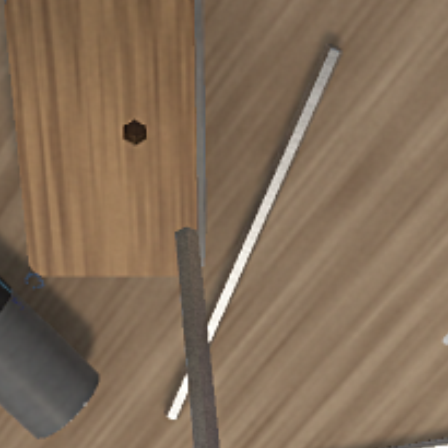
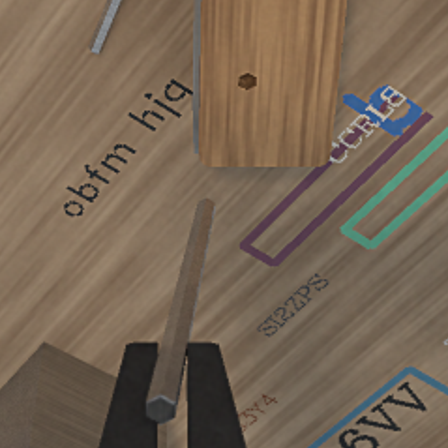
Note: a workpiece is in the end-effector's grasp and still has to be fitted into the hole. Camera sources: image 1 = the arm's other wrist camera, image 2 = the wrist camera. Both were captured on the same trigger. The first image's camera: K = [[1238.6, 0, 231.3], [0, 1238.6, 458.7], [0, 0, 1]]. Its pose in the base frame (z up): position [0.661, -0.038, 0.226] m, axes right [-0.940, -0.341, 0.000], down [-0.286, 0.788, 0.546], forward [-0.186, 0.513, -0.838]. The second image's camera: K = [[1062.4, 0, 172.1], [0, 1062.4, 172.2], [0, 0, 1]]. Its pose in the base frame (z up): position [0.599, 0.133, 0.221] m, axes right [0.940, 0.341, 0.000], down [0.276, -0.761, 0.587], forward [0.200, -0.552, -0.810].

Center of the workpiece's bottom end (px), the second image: (206, 206)
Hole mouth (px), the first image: (134, 132)
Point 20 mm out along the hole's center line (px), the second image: (252, 134)

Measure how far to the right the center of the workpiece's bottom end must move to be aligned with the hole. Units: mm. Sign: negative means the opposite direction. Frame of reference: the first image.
-9.6

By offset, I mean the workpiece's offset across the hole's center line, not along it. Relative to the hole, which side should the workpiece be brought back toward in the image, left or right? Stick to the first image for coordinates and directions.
Left
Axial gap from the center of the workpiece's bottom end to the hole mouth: 42.8 mm

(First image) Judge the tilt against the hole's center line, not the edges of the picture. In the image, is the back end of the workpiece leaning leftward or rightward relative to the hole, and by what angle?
Rightward, 8.7°
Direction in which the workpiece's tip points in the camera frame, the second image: [0.09, -0.23, 0.97]
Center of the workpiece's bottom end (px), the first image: (186, 234)

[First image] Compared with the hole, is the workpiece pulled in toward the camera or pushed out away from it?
Pulled in
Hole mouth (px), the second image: (247, 82)
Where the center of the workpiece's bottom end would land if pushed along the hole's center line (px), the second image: (201, 83)

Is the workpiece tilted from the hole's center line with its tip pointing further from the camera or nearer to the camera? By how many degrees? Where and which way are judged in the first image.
Nearer, 21.7 degrees
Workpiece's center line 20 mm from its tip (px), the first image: (197, 350)
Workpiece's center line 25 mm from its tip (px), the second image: (197, 247)
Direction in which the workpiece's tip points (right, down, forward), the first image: [-0.09, -0.82, 0.56]
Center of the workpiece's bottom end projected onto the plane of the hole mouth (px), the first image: (194, 131)
